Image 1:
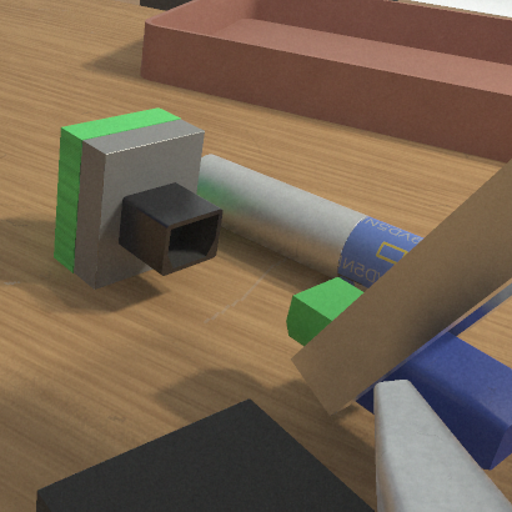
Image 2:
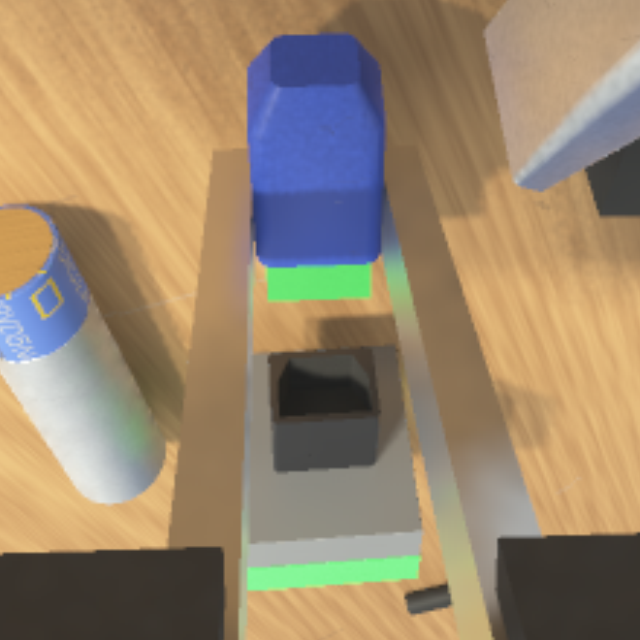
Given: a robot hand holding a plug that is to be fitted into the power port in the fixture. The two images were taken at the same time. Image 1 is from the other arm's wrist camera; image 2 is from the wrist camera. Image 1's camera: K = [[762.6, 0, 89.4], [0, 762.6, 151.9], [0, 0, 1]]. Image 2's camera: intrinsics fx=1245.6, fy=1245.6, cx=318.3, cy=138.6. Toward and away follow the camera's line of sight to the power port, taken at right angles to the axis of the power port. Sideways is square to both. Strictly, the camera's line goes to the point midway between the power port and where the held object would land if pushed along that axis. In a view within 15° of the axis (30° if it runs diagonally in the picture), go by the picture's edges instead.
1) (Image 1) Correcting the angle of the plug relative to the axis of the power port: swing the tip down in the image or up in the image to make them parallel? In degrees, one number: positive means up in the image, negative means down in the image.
-1

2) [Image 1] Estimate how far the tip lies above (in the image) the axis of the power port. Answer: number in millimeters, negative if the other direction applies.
1.8

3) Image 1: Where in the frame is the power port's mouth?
[192, 242]

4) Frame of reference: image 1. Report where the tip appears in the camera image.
[309, 306]

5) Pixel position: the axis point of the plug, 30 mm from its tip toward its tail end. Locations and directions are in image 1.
[449, 397]

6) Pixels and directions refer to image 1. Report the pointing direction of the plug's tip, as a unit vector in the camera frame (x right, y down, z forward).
[-0.60, -0.38, 0.71]

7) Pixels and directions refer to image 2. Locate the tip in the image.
[318, 272]

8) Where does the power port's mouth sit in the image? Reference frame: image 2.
[323, 384]

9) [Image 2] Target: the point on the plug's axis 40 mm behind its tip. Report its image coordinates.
[314, 65]

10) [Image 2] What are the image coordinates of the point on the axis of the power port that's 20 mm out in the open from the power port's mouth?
[325, 314]

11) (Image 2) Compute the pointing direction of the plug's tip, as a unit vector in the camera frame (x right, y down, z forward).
[0.01, 0.70, 0.72]

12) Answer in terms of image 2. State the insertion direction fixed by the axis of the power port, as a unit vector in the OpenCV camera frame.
[-0.01, 0.68, 0.73]

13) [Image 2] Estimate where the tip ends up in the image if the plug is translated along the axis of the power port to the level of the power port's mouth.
[316, 391]

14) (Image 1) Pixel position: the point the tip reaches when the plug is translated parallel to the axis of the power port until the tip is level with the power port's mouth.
[197, 236]
